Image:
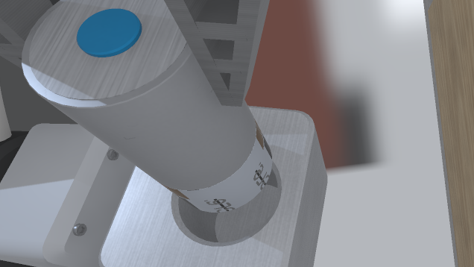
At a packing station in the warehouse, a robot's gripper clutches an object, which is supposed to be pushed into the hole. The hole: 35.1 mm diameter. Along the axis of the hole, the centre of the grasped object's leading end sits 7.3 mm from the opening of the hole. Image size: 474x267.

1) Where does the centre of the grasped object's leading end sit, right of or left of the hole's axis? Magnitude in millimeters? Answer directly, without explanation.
0.5 mm right
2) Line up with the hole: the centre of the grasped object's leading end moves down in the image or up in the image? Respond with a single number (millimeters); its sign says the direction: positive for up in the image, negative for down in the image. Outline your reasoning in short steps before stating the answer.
Tip at [224, 166], hole at [226, 192]
Gap along the axis ≈ 7.3 mm
Pushed straight in, it lands at [231, 174]
Its miss has a component of 17.5 px up in the image
Scale that way ≈ 2.65 px/mm
Offset = 17.5 / 2.65 = 6.6 mm
Answer: -6.6
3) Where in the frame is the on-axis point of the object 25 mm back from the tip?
[192, 129]
